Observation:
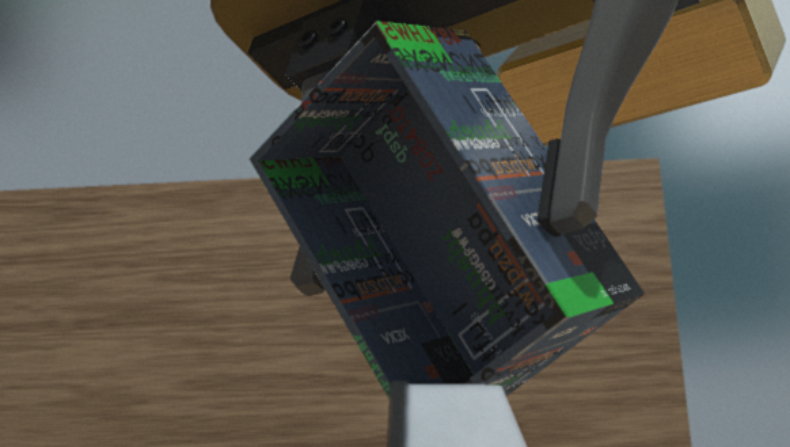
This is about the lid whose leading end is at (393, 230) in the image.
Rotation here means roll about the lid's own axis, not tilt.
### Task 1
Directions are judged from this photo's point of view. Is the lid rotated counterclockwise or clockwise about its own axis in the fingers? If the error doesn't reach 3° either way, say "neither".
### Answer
Counterclockwise
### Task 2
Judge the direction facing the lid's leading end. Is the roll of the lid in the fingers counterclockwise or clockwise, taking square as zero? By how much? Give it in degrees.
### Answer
Counterclockwise, 23°
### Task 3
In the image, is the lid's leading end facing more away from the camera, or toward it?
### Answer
Toward
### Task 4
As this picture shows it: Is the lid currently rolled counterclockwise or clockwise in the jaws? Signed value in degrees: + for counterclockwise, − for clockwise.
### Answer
23
